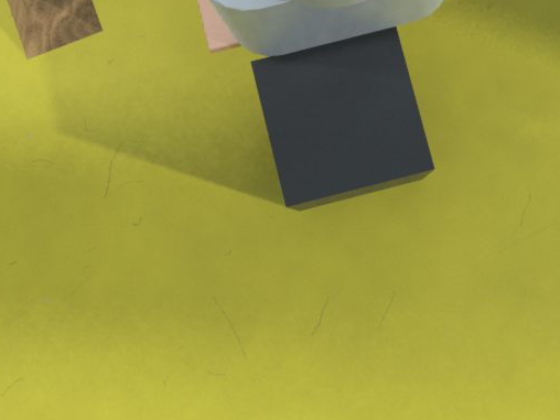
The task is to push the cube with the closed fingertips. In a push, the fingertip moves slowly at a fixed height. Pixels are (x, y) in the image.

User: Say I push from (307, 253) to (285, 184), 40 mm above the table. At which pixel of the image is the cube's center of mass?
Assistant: (343, 125)

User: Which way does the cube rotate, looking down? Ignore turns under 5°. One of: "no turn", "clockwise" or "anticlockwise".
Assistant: clockwise
